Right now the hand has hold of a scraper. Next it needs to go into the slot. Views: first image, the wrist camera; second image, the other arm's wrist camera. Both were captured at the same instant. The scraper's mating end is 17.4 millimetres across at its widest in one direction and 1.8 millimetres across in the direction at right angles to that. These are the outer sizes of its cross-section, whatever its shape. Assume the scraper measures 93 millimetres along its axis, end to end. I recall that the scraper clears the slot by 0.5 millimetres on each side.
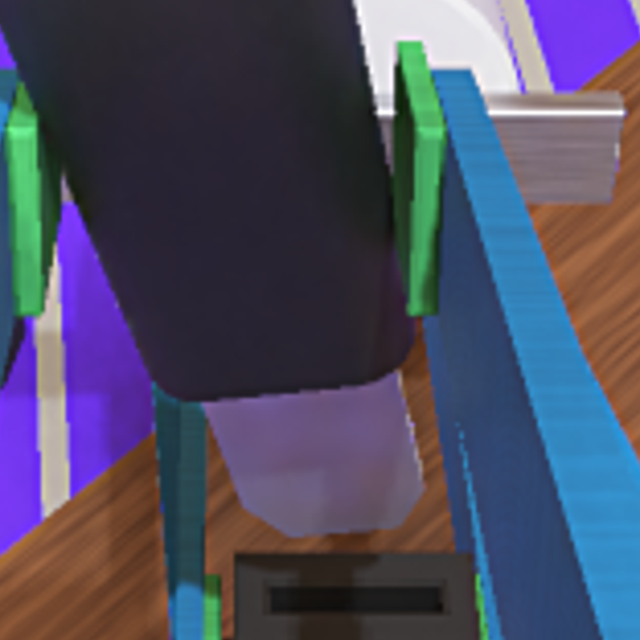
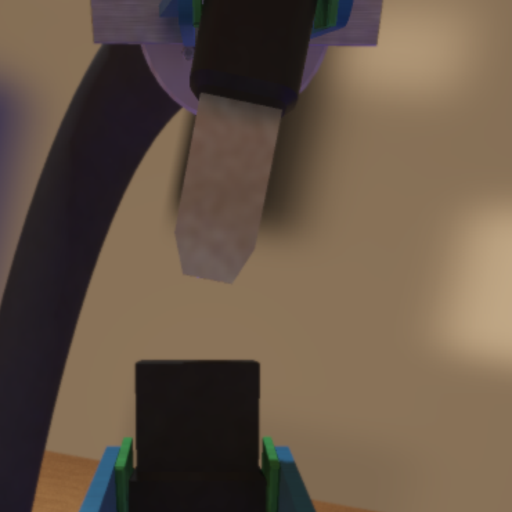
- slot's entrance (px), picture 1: (356, 596)
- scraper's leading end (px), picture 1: (344, 528)
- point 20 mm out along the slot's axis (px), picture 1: (366, 503)
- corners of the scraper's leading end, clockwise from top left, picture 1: (290, 528), (398, 518), (399, 527), (290, 537)
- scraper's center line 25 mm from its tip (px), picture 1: (304, 400)
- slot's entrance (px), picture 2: (197, 360)
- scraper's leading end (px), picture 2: (207, 278)
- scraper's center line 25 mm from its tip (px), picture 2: (230, 161)
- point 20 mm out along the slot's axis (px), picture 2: (197, 266)
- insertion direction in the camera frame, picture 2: [0.00, 0.99, 0.11]
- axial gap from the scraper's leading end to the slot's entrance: 17.5 mm
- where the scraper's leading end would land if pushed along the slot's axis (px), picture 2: (207, 360)
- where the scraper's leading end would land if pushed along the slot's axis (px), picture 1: (336, 608)
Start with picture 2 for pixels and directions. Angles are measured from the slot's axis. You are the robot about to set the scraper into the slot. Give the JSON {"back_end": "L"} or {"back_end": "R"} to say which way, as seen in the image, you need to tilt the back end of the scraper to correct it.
{"back_end": "L"}
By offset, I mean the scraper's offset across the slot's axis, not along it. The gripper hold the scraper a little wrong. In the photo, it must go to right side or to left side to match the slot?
Left side
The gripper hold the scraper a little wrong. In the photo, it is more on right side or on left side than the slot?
Right side
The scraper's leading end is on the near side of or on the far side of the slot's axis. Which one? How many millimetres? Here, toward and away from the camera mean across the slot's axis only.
1.3 mm to the far side
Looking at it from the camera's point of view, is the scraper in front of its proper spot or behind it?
behind
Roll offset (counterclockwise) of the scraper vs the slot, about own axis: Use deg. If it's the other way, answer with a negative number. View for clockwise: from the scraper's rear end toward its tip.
0
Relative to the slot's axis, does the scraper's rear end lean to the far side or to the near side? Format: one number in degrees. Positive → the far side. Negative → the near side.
2
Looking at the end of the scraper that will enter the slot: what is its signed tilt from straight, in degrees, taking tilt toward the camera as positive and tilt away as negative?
2°
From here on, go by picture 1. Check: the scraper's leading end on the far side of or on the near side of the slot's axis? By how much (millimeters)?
1.6 mm to the near side
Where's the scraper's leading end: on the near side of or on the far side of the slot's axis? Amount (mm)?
1.6 mm to the near side
